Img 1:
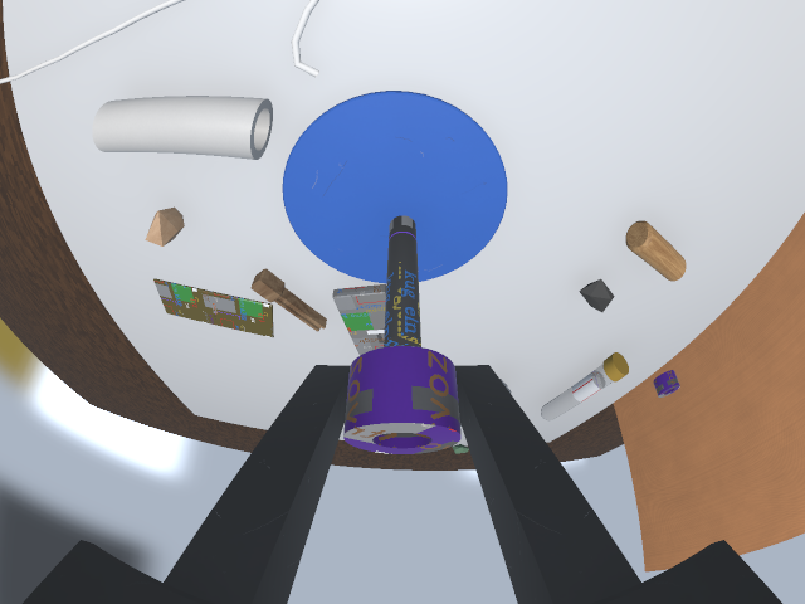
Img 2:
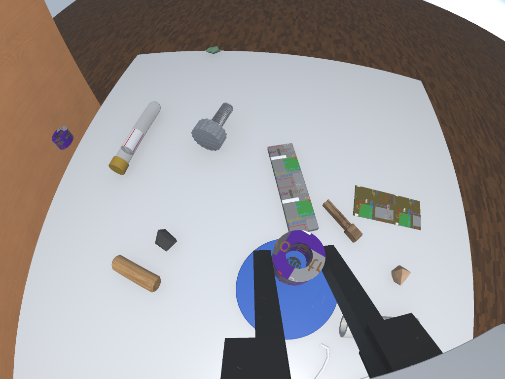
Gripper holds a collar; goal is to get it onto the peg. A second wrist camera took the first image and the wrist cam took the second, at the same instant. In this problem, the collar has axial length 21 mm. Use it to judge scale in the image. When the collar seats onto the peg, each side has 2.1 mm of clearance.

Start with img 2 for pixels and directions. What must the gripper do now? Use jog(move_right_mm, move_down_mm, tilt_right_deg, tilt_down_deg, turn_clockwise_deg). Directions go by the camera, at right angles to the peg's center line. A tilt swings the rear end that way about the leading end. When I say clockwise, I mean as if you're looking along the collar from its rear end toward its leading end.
jog(0.0, 0.0, 0, 0, 0)
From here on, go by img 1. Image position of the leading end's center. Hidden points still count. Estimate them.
(402, 373)
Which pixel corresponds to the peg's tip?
(402, 346)
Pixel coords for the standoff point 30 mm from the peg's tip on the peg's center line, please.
(402, 439)
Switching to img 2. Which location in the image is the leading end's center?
(294, 262)
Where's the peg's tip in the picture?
(292, 264)
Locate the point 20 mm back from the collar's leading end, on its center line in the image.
(299, 255)
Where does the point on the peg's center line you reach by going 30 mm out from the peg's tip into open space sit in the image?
(299, 255)
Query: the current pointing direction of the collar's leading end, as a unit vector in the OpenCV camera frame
[0.02, 0.46, 0.89]
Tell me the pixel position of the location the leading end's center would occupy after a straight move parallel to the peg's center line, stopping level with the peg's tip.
(292, 264)
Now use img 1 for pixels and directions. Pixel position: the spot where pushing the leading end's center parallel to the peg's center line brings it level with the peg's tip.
(402, 346)
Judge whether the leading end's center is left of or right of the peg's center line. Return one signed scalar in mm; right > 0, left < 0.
0.0
